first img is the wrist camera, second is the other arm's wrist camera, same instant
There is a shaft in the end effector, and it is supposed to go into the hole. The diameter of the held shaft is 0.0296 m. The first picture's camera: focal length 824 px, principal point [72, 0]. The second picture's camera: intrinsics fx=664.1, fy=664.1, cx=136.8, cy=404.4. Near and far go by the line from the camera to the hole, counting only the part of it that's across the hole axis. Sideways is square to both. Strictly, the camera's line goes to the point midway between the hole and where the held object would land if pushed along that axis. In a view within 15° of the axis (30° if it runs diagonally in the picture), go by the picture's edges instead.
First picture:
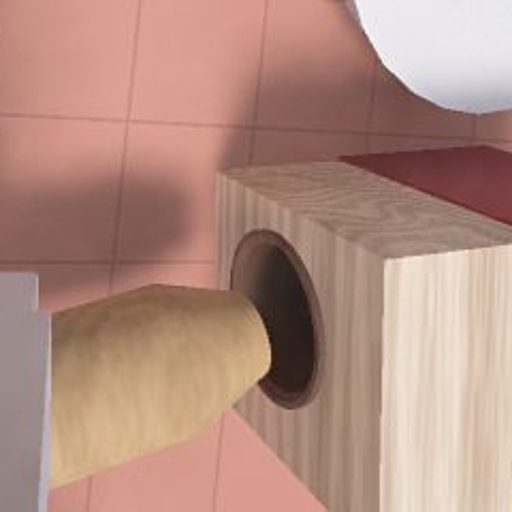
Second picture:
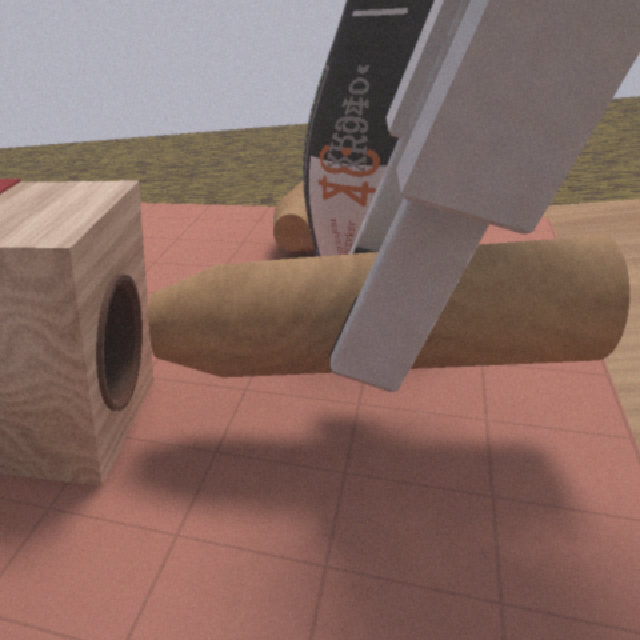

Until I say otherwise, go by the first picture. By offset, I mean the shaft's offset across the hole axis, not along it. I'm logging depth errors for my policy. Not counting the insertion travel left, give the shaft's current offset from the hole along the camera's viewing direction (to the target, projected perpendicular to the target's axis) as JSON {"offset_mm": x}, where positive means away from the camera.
{"offset_mm": -5.3}
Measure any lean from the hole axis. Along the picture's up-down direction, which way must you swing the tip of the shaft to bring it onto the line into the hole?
Downward
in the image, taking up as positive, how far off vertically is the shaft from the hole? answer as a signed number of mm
-2.5 mm
